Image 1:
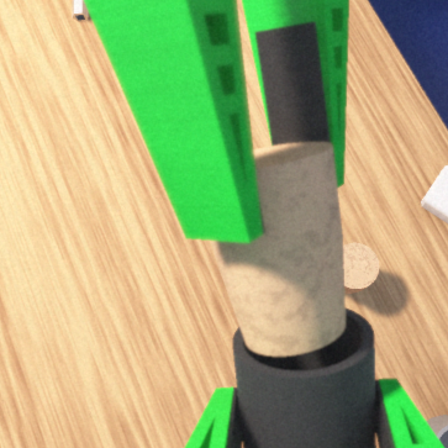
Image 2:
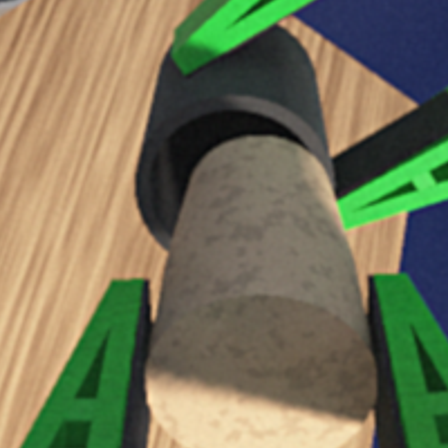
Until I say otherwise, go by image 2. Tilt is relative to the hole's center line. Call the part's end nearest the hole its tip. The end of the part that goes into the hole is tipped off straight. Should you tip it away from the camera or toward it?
away

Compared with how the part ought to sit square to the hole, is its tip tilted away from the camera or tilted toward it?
Toward it

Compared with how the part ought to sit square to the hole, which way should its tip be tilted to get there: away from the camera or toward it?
Away from the camera

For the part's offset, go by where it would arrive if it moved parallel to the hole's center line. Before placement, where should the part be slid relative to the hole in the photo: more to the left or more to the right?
It should be slid more to the left.

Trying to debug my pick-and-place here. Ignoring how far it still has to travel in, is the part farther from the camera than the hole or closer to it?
Closer
